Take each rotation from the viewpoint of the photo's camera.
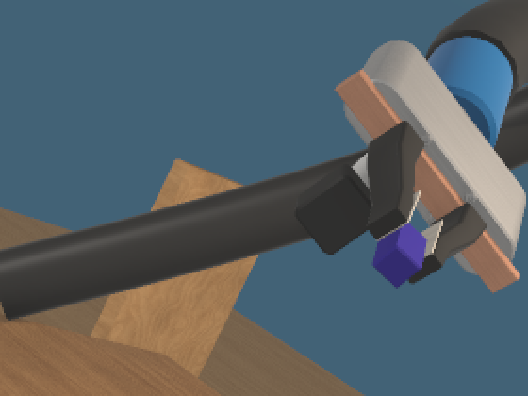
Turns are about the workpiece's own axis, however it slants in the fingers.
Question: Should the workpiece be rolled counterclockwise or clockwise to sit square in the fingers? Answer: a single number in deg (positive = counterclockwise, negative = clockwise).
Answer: -7.7
